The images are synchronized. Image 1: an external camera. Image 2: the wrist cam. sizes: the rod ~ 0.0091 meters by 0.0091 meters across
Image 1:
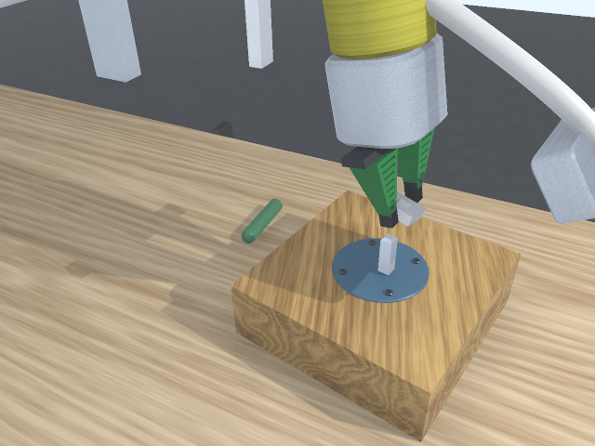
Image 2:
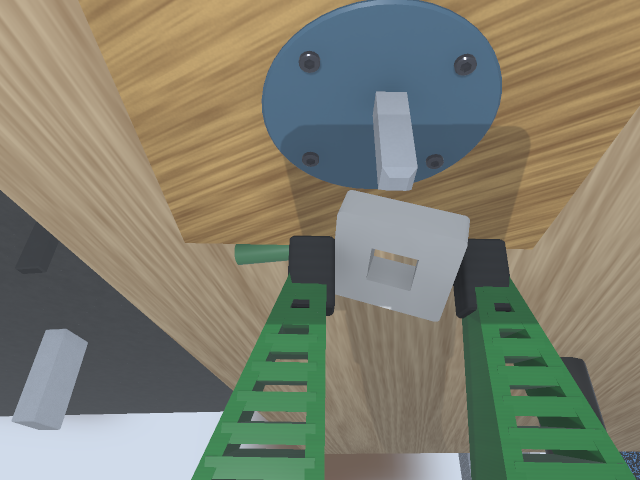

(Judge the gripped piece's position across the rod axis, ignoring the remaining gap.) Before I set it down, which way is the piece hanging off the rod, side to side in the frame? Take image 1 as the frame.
Right

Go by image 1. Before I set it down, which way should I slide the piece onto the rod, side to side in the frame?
Left

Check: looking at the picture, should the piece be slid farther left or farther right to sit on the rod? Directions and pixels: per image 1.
Farther left

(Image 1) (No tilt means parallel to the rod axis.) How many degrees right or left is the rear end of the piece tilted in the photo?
19° right.

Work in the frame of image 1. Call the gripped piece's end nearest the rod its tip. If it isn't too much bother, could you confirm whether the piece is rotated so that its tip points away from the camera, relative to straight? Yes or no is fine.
No
